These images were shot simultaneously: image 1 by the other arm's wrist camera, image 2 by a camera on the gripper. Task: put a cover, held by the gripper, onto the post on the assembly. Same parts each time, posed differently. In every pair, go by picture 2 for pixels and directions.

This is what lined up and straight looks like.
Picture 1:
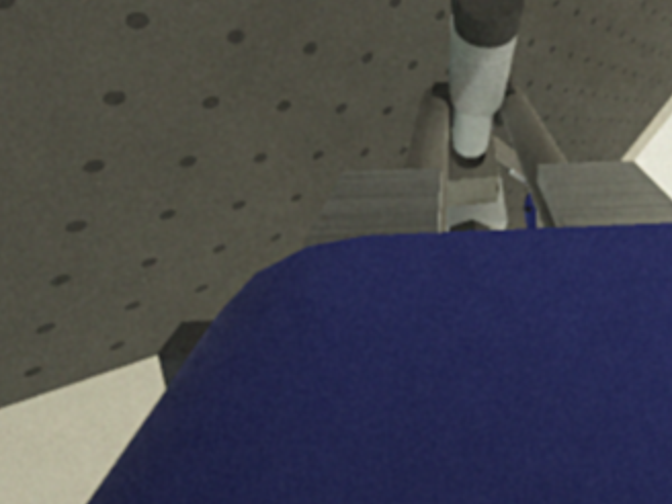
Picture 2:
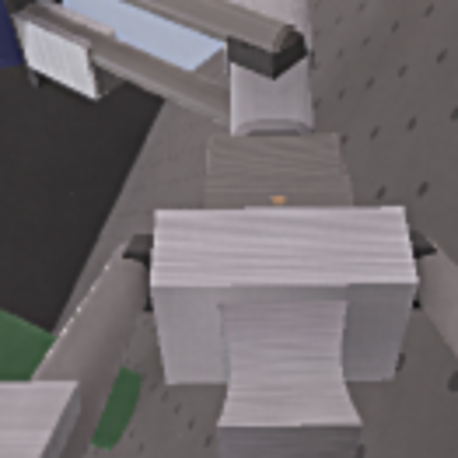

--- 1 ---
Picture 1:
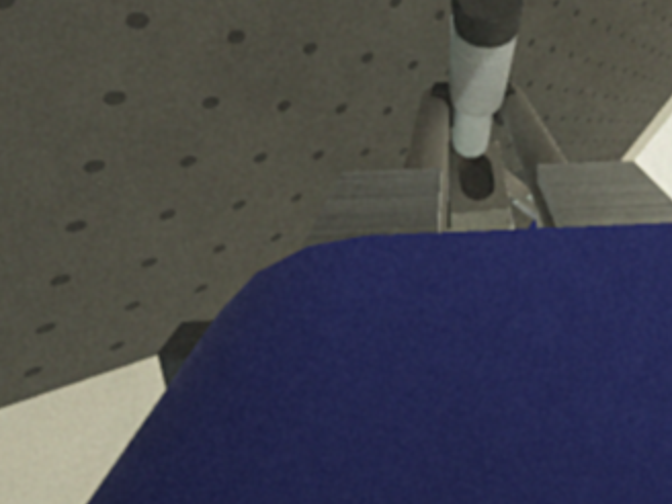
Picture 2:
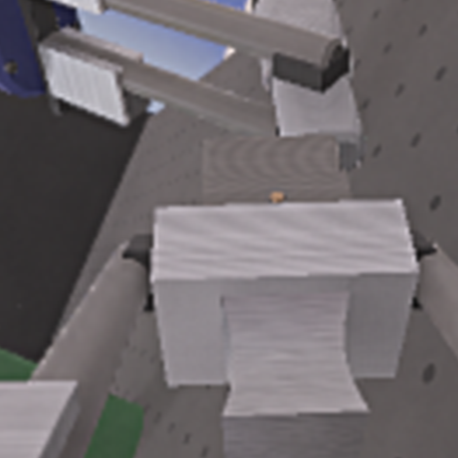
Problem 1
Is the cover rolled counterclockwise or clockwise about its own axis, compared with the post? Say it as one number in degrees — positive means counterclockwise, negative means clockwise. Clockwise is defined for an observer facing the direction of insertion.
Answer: 0

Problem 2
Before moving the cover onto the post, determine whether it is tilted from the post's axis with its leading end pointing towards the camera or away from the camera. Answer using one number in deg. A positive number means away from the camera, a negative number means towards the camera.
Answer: 1

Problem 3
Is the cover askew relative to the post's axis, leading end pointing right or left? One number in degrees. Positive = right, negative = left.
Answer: 2

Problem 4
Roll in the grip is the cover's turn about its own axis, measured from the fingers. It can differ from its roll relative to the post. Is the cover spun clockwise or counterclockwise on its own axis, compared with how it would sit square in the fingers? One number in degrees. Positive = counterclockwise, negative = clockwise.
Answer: 0

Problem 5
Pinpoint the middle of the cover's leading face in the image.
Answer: [270, 174]

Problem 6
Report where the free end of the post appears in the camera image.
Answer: [326, 158]

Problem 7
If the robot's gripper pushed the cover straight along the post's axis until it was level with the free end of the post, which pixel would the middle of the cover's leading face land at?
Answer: [267, 155]

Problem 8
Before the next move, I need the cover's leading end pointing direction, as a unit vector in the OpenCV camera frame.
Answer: [-0.05, -0.74, 0.68]

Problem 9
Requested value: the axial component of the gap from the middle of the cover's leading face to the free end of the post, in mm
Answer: 7.2 mm

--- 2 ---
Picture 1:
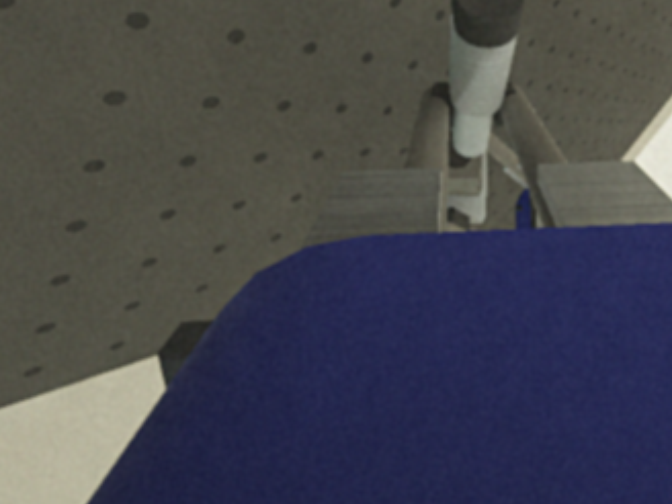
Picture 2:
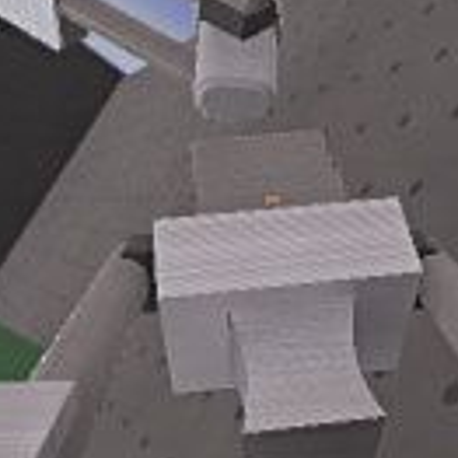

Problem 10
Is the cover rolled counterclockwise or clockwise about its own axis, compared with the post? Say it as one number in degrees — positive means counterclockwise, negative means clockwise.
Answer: 8

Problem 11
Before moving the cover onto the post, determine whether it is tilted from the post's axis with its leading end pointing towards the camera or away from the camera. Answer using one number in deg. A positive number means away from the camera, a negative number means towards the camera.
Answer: -1

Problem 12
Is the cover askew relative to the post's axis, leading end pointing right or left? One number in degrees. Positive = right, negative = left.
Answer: -8

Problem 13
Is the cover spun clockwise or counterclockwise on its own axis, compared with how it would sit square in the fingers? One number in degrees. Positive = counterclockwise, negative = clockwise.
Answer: 0

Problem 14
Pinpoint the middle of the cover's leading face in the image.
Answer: [258, 171]

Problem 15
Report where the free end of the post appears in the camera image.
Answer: [235, 103]

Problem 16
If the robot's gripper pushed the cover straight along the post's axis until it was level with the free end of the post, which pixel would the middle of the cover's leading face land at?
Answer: [258, 118]

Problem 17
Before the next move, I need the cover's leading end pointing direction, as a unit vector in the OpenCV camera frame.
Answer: [-0.13, -0.77, 0.63]

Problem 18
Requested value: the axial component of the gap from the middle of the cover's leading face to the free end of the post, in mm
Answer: 21.0 mm

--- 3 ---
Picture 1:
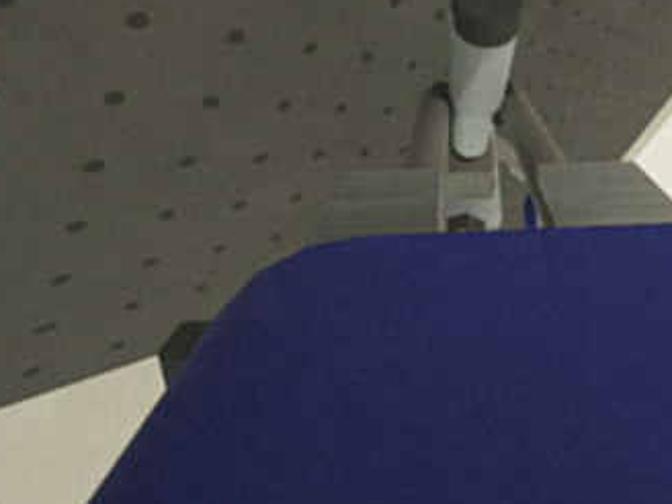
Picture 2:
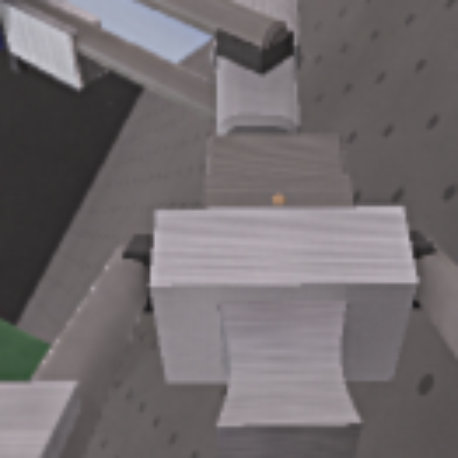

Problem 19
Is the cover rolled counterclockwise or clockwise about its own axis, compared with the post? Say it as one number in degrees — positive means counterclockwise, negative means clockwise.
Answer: 3

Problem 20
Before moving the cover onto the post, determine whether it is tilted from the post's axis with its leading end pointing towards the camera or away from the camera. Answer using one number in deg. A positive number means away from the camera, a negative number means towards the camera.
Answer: 0

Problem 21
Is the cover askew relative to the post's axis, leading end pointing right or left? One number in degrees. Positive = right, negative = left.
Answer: 0

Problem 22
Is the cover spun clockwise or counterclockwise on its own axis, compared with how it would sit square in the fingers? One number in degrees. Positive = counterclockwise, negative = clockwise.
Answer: 0

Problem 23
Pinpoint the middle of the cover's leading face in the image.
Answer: [274, 171]

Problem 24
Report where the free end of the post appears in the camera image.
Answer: [258, 141]

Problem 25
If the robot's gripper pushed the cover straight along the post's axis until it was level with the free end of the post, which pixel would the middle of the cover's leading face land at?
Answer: [272, 143]

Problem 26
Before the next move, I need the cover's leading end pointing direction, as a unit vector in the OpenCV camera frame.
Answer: [-0.02, -0.77, 0.64]

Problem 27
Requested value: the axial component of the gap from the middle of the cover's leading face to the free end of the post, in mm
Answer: 10.7 mm
